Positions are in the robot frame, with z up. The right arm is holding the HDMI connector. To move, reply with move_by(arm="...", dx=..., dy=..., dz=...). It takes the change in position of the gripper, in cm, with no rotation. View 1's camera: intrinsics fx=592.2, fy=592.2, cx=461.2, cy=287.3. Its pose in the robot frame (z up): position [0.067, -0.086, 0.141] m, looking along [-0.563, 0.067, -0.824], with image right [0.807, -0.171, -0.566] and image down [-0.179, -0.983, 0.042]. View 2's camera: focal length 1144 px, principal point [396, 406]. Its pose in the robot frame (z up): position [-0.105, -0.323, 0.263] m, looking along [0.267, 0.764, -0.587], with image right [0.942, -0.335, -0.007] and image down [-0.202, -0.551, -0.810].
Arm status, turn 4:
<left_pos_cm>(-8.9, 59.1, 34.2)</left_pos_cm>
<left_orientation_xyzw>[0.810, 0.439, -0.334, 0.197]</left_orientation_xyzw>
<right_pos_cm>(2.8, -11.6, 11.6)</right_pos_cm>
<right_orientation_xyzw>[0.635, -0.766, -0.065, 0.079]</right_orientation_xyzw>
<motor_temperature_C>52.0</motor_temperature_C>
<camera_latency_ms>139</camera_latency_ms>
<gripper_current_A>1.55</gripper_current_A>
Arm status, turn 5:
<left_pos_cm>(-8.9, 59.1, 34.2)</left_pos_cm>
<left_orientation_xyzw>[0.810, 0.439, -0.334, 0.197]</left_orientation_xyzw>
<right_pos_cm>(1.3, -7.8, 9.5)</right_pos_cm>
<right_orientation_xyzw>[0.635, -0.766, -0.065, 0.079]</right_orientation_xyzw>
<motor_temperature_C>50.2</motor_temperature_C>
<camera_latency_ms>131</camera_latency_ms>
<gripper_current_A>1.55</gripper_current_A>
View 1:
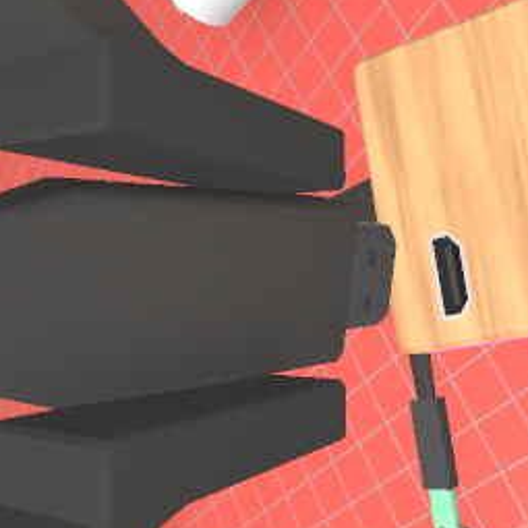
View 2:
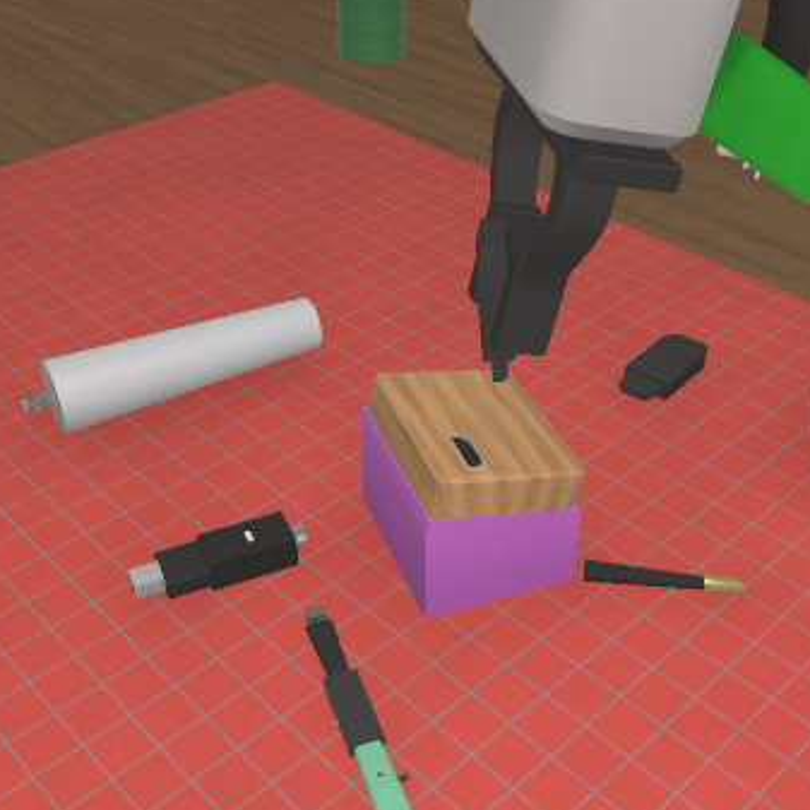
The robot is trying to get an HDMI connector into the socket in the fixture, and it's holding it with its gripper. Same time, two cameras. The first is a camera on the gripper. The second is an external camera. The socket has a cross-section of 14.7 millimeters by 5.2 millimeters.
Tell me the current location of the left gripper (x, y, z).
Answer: (-8.9, 59.1, 34.2)
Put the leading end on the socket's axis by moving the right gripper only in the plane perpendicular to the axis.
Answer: move_by(arm="right", dx=-0.3, dy=0.1, dz=0.1)
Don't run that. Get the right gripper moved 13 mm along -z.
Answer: move_by(arm="right", dx=0.0, dy=0.0, dz=-1.3)
